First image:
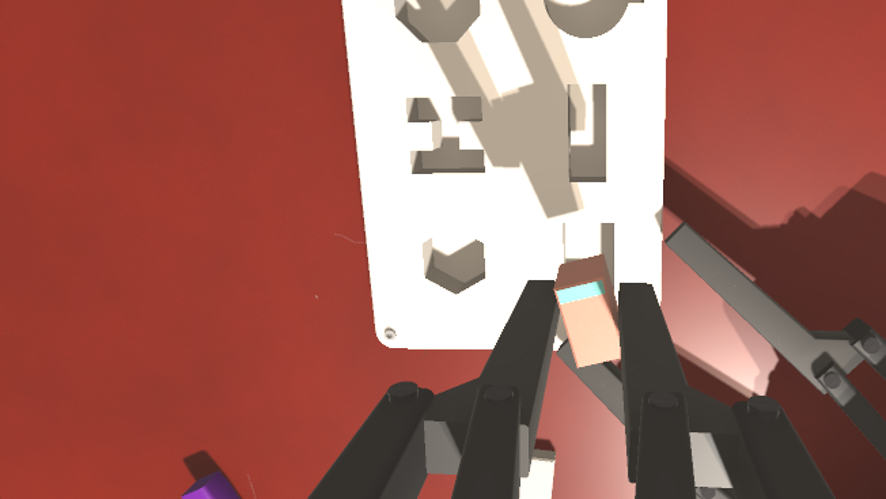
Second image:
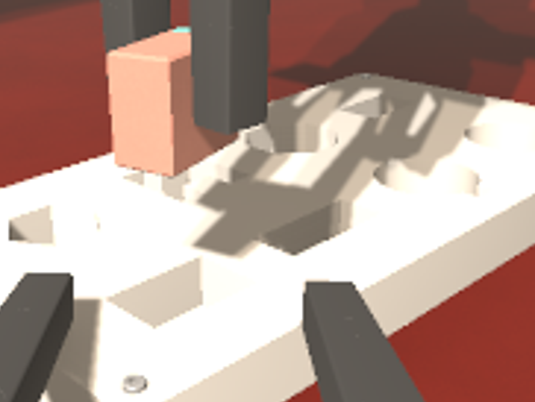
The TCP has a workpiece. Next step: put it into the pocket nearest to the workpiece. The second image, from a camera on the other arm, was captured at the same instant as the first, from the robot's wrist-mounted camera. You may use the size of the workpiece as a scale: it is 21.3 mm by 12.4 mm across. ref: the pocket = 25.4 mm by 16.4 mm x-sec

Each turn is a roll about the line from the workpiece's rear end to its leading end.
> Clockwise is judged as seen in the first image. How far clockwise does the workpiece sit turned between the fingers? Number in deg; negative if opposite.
-16
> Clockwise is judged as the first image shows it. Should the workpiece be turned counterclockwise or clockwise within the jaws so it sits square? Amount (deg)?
clockwise, 16 degrees
